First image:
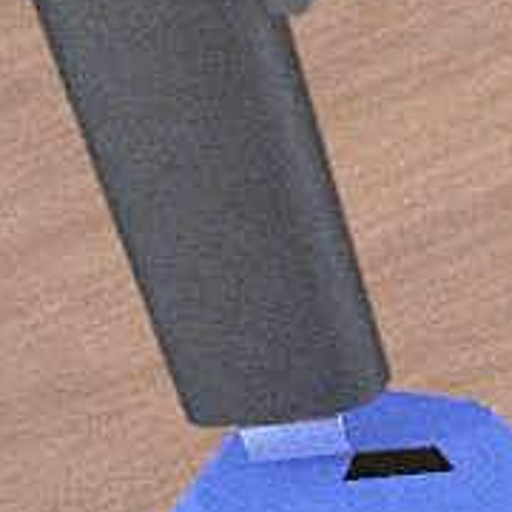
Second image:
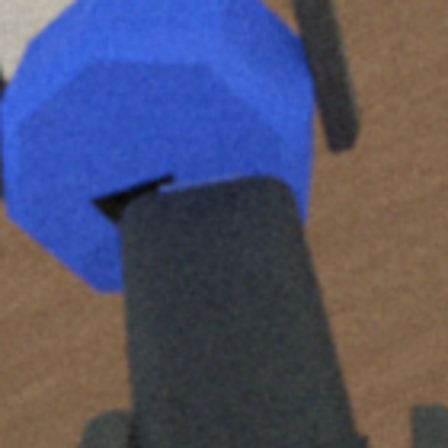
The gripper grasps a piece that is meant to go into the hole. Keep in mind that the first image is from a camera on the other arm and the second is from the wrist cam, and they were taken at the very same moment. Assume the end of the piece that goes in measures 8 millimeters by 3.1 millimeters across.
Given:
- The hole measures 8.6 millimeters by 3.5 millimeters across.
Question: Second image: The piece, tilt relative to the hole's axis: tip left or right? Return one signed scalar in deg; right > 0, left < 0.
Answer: -9
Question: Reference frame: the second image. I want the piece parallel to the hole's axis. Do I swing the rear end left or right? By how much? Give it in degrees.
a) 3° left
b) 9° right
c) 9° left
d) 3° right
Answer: c
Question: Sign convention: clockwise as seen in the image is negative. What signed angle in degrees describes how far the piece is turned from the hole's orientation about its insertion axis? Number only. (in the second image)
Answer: -14
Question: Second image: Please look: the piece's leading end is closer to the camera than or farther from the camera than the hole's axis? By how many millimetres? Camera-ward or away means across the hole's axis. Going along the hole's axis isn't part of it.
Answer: 4.1 mm closer
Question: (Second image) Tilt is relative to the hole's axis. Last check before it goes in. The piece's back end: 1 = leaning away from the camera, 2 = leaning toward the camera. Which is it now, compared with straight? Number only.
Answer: 2
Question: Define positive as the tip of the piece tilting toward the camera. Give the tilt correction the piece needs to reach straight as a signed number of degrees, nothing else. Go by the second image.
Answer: 6
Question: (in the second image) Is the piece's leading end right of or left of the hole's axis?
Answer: Right
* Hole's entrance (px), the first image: (397, 461)
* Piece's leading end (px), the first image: (304, 445)
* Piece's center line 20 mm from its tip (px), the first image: (231, 223)
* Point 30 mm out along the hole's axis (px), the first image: (380, 110)
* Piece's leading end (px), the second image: (204, 192)
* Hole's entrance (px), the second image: (138, 202)
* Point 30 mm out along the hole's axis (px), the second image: (84, 397)
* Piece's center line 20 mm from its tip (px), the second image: (222, 301)
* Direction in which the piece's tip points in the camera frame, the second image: [-0.18, -0.37, 0.91]
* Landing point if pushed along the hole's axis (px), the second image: (207, 180)
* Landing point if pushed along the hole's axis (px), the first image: (306, 470)
